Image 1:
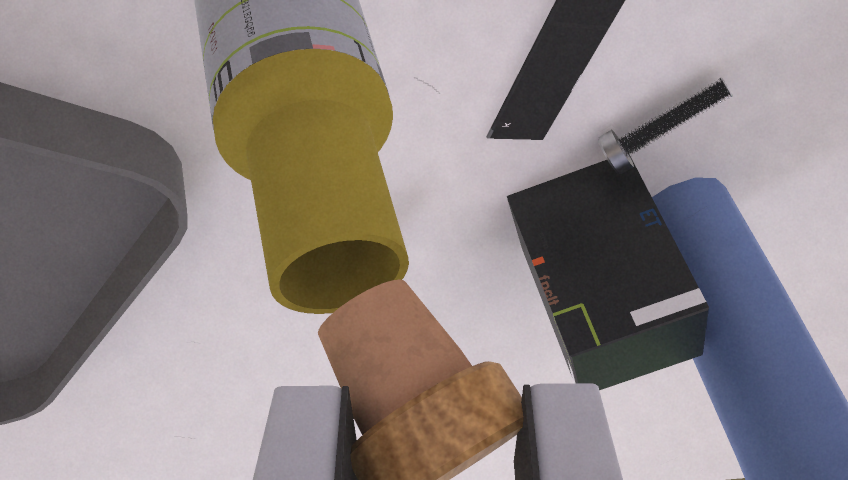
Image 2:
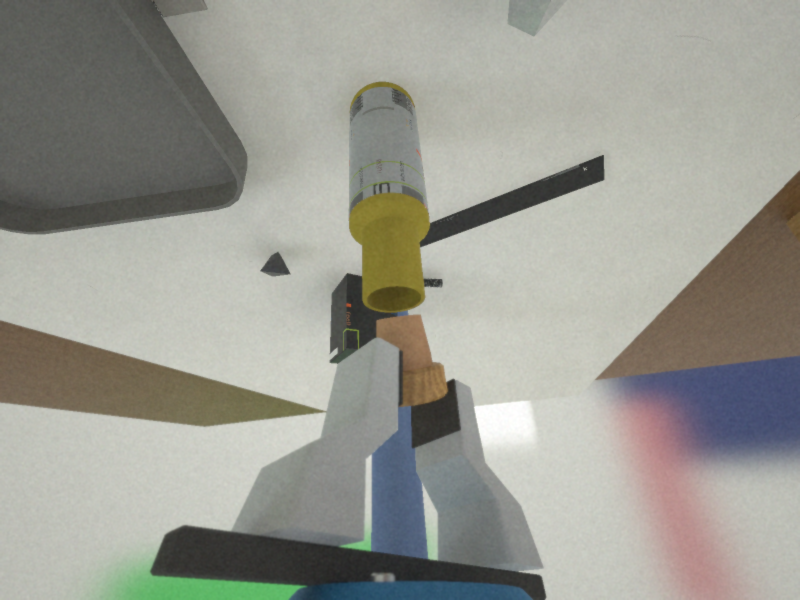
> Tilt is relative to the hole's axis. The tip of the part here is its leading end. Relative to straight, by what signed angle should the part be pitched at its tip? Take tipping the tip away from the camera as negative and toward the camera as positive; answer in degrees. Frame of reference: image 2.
-21°
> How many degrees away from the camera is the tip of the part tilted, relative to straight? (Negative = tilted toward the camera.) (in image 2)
-21°
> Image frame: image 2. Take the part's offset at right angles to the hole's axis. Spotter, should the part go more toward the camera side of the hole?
Yes
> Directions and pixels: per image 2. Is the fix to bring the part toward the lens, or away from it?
Toward the lens, 2.0 mm.
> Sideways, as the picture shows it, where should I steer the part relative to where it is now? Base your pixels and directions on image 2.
Further left
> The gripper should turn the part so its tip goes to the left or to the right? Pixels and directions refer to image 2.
So the tip goes to the right.
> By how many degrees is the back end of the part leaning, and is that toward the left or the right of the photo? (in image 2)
4°, toward the right.
